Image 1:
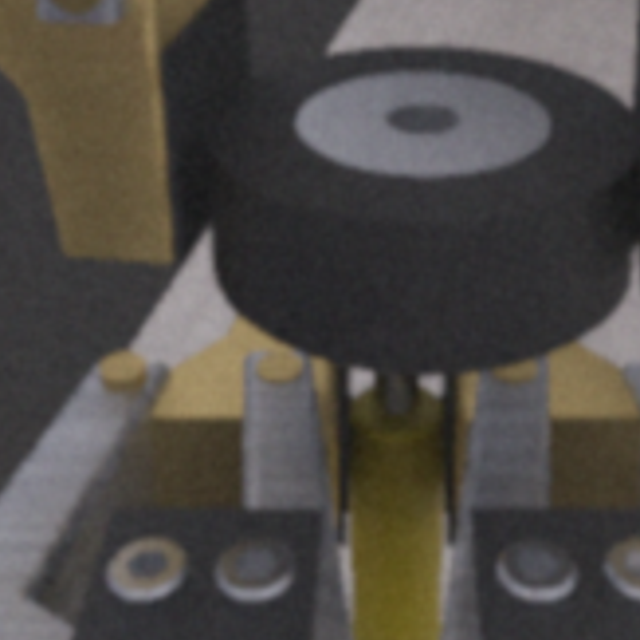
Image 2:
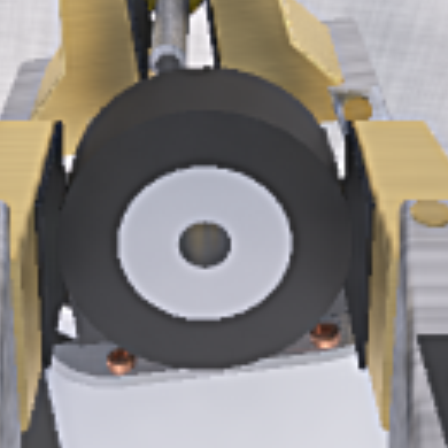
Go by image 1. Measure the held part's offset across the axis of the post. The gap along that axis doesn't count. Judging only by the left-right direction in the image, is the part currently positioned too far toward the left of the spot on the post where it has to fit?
No
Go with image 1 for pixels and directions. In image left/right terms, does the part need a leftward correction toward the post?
Yes
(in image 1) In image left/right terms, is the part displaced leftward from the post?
No
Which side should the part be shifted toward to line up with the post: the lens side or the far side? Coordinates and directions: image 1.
the far side
